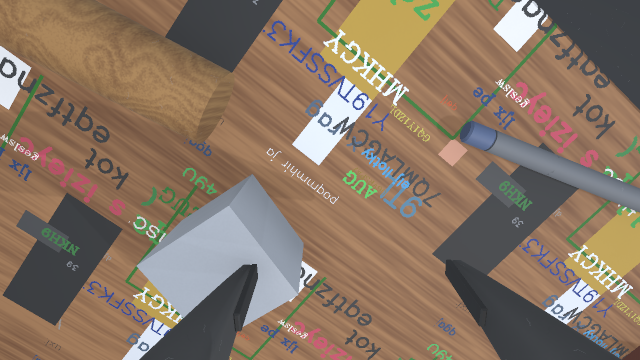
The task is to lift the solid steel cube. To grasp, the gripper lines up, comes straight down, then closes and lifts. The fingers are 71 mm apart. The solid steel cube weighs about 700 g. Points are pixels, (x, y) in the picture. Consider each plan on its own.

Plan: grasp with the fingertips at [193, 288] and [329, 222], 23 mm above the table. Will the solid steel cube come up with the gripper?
Yes

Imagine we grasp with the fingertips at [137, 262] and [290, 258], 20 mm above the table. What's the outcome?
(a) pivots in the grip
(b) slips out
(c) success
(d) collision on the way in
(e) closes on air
d

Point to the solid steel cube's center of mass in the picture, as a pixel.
[232, 252]
